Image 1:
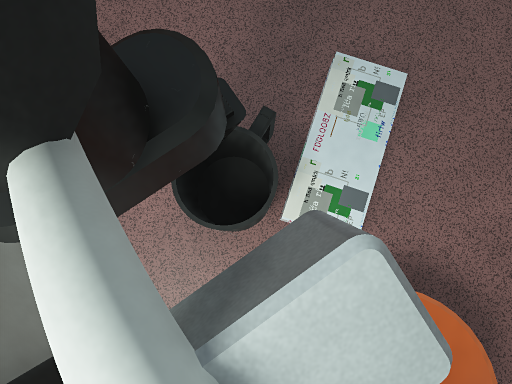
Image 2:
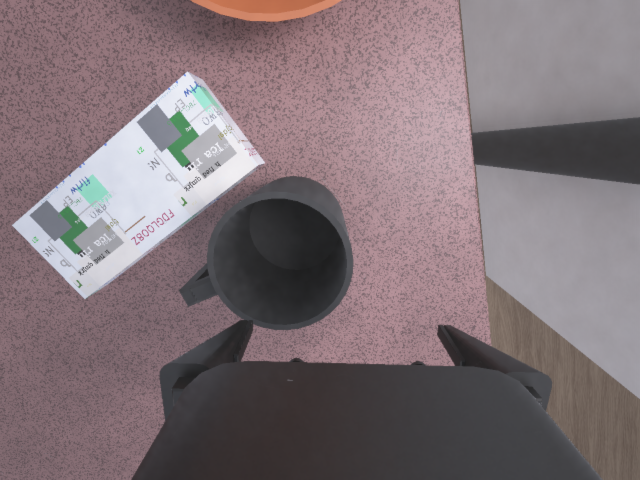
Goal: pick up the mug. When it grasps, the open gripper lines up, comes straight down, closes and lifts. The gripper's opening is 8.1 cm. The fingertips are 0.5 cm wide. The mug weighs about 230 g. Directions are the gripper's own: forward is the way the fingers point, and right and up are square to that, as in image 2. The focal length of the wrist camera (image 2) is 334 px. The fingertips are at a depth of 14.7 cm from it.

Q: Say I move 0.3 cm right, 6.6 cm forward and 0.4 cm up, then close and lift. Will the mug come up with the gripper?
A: Yes.
